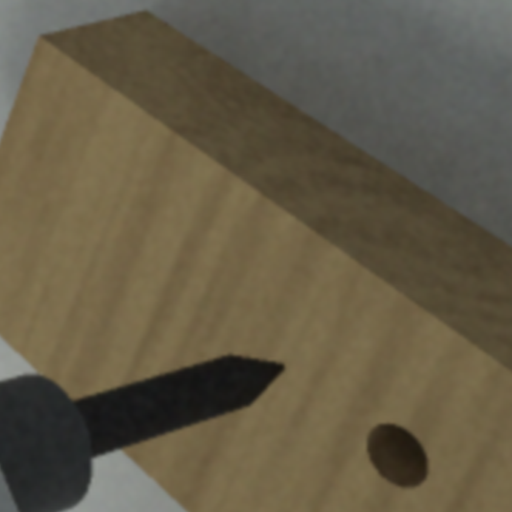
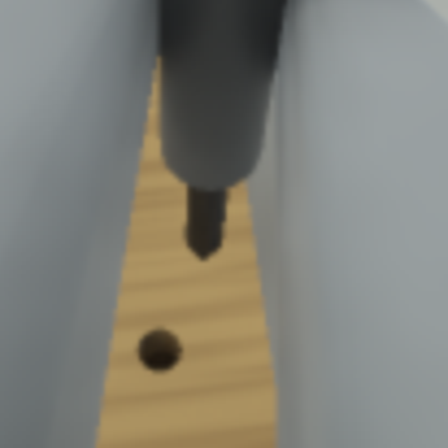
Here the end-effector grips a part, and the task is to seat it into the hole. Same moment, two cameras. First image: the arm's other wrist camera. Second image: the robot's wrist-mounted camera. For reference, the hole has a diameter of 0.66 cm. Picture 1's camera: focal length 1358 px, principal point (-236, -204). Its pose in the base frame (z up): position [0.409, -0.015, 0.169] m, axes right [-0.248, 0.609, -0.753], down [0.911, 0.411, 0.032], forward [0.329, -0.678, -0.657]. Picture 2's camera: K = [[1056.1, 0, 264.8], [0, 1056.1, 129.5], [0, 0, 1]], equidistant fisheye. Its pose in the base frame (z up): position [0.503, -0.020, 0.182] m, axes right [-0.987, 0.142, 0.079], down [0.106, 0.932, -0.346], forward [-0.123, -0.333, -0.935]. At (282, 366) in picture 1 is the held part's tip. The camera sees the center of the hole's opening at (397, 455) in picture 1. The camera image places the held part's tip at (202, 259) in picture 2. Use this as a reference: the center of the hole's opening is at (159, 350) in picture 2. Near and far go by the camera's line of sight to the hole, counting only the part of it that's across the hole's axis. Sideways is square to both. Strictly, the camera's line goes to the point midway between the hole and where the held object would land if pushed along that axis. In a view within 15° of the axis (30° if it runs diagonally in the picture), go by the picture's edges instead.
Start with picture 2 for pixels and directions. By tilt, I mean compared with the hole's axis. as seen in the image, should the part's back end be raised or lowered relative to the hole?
it should be lowered.
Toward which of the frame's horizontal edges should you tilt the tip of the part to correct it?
Toward the top edge
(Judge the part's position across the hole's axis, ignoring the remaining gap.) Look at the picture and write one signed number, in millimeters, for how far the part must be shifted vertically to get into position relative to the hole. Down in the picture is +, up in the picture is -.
+11.4 mm
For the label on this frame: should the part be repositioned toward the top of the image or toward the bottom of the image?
Bottom
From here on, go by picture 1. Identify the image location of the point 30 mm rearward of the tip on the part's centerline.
(82, 429)
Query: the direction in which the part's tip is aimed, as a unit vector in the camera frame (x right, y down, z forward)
[0.83, 0.04, 0.56]
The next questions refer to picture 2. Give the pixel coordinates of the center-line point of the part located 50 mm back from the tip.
(216, 73)
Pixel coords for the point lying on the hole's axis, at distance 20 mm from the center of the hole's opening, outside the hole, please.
(156, 328)
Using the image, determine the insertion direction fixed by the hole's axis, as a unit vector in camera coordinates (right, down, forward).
[-0.08, 0.35, 0.94]
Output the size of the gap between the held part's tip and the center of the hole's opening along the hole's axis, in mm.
11.9 mm
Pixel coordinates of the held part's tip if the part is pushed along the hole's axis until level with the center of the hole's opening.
(201, 276)
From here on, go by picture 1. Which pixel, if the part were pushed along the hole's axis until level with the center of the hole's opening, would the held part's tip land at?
(336, 333)
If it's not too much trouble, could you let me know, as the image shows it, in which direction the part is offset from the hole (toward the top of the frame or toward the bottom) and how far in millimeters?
Toward the top of the frame, 12.4 mm
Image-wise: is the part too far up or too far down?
Too far up
